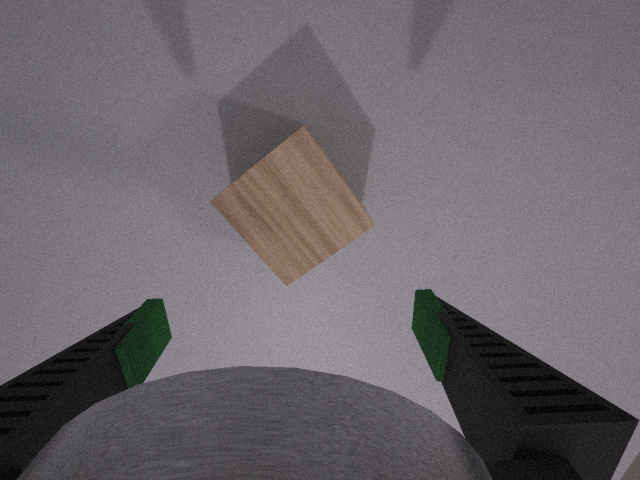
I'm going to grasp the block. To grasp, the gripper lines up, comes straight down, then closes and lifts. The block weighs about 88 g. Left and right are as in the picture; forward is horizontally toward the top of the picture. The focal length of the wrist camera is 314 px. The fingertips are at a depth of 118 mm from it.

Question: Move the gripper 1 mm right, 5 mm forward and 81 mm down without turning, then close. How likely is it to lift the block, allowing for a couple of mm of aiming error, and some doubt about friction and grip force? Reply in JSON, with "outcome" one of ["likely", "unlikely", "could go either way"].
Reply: {"outcome": "could go either way"}

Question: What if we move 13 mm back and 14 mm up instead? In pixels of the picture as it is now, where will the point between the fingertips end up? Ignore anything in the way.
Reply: [290, 369]

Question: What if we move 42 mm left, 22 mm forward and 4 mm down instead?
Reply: [171, 257]

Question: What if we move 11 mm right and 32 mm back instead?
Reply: [319, 379]

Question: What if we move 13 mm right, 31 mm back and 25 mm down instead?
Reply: [323, 336]

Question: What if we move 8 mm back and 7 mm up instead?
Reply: [290, 343]

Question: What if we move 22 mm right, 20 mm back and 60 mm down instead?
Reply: [336, 282]

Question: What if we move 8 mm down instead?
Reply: [292, 302]
